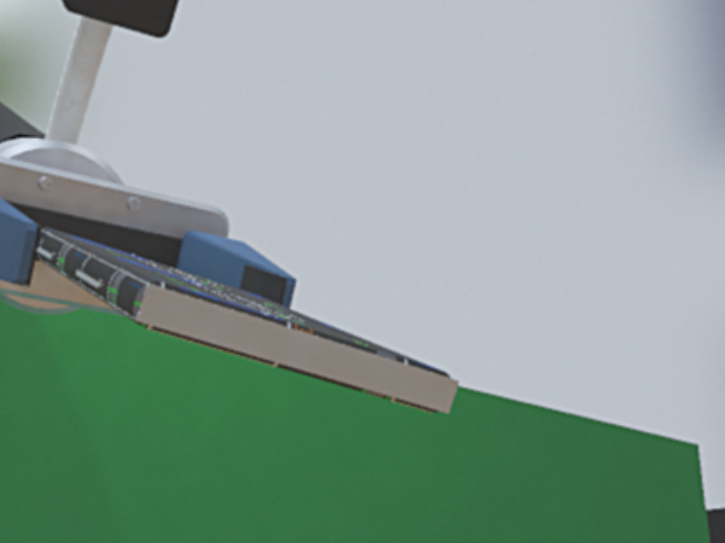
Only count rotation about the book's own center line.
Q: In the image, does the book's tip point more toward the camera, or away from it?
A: Toward
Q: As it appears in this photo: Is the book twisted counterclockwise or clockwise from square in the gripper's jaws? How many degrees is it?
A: Clockwise, 6°
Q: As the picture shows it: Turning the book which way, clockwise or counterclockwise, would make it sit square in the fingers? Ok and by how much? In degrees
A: Counterclockwise, 6°
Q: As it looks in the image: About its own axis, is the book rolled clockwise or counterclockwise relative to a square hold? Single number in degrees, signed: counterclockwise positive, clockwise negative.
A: -6
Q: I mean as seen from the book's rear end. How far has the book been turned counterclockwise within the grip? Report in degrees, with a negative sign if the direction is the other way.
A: 6
